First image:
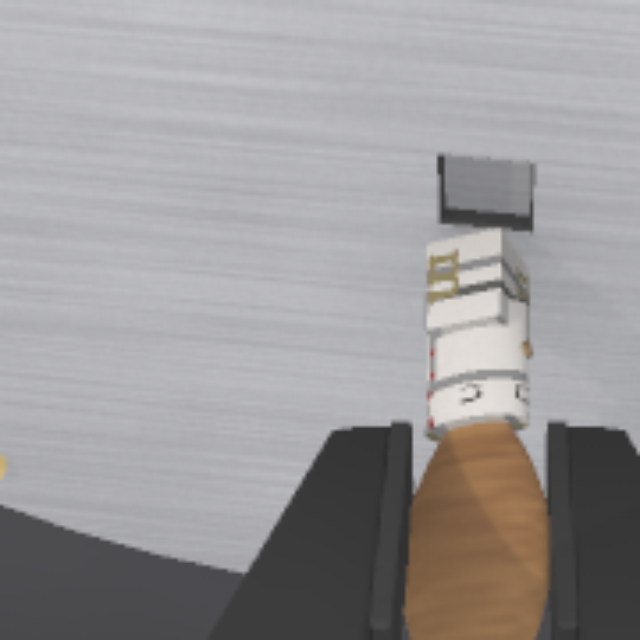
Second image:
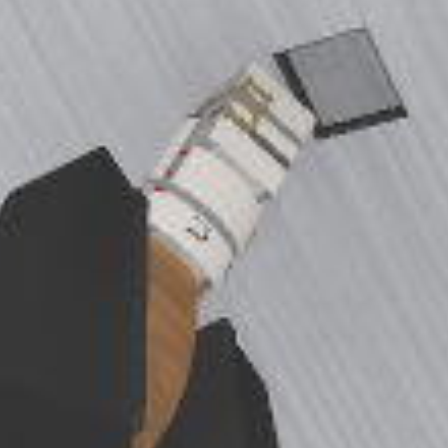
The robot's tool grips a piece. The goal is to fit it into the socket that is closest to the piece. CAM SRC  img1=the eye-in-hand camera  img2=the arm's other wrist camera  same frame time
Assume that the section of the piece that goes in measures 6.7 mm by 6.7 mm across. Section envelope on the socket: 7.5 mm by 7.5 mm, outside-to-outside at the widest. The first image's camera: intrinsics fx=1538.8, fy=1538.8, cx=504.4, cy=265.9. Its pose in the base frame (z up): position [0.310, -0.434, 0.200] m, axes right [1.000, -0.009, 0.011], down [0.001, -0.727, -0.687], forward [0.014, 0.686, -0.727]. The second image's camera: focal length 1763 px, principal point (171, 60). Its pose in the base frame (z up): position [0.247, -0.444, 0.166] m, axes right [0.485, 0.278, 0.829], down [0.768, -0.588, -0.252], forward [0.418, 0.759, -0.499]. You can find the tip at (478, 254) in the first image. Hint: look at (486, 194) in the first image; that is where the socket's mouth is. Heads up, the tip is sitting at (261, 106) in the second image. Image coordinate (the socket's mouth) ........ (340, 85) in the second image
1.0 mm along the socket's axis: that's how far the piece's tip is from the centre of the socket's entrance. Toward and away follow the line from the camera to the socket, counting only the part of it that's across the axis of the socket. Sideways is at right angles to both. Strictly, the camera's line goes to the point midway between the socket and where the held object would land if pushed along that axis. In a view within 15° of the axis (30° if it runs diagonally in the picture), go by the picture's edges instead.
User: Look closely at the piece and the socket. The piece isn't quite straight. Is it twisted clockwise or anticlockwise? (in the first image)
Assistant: anticlockwise
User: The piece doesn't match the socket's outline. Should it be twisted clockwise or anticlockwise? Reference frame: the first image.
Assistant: clockwise
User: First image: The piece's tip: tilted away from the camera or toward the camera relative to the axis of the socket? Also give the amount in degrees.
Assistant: Toward, 9.7°
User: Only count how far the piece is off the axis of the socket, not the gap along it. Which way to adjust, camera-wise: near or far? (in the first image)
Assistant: Near.
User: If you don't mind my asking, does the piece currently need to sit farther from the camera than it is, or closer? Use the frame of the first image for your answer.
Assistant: closer
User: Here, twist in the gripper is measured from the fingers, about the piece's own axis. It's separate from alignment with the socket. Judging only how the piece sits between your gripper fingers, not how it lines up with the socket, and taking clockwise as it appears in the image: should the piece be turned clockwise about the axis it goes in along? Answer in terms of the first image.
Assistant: Yes
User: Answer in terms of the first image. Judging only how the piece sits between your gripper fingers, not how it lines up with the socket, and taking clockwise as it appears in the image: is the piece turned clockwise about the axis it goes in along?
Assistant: No
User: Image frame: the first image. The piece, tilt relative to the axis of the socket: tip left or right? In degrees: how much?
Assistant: Left, 8.1°
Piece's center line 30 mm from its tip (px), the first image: (475, 583)
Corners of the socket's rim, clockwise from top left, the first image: (441, 157), (531, 165), (529, 229), (442, 221)
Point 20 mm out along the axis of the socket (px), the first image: (452, 376)
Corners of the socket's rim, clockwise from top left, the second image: (276, 56), (363, 30), (404, 114), (317, 137)
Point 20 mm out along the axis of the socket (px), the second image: (262, 234)
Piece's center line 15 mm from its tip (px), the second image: (178, 239)
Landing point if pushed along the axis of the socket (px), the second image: (264, 99)
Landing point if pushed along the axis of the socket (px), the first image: (480, 246)
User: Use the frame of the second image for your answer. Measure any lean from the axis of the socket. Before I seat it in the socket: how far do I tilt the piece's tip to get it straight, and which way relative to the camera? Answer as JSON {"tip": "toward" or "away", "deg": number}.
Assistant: {"tip": "away", "deg": 12.5}
